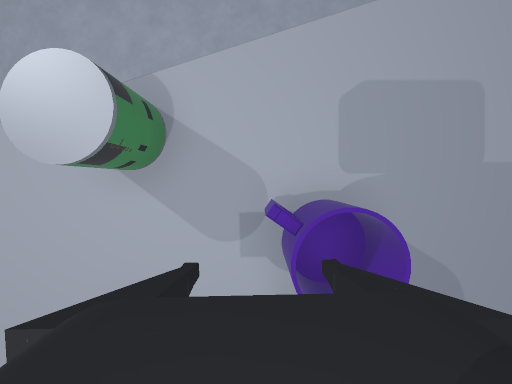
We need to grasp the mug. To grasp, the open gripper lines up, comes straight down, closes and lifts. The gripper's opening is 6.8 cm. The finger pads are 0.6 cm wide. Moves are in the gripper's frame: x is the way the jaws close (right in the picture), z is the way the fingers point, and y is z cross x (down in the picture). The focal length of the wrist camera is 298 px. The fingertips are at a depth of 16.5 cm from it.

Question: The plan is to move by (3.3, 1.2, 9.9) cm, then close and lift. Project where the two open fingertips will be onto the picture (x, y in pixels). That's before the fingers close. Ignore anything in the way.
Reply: (259, 248) and (336, 246)

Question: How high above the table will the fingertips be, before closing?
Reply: 4.0 cm

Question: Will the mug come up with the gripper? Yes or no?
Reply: Yes

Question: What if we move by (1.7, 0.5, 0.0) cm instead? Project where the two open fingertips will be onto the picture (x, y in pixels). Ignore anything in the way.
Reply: (229, 277) and (352, 274)

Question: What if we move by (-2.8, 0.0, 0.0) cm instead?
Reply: (149, 271) and (271, 268)

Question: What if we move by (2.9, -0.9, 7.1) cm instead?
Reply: (253, 230) and (339, 228)

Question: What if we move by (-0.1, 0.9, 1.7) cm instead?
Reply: (203, 276) and (314, 273)

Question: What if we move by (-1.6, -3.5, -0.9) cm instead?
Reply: (163, 208) and (294, 205)

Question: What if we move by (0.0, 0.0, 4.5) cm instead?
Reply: (212, 250) and (308, 248)

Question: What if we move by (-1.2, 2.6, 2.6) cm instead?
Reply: (189, 297) and (295, 295)
